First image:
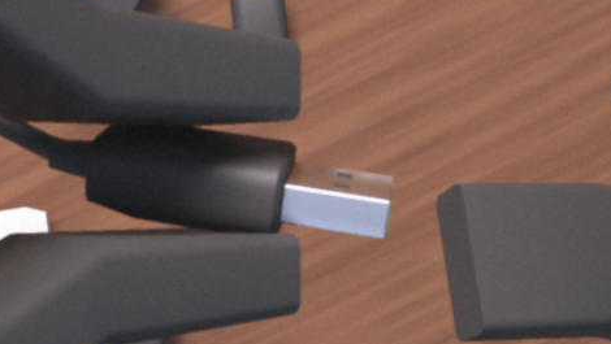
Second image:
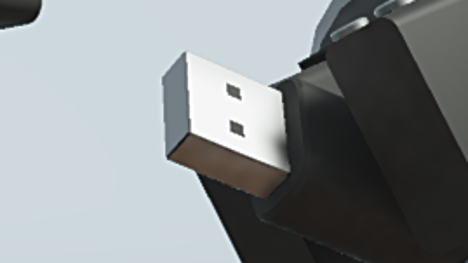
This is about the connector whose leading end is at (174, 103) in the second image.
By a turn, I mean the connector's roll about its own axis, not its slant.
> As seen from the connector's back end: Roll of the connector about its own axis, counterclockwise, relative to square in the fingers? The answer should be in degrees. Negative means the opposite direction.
-14
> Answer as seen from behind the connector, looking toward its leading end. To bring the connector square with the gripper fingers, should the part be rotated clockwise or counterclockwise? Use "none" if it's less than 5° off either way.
Counterclockwise
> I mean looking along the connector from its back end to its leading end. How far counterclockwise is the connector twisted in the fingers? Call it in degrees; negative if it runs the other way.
-14
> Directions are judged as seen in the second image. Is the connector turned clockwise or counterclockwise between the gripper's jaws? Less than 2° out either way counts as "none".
Counterclockwise
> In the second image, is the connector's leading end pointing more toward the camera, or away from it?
Toward
